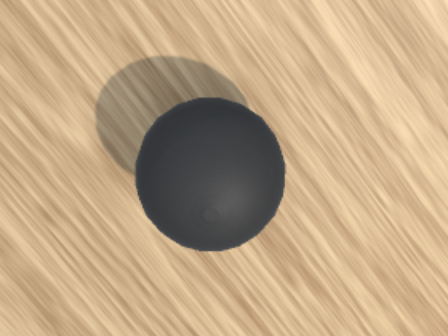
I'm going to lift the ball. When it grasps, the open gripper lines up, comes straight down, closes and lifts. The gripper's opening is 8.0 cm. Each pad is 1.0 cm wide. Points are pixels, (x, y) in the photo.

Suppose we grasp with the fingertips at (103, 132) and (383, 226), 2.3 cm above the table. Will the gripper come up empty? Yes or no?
No
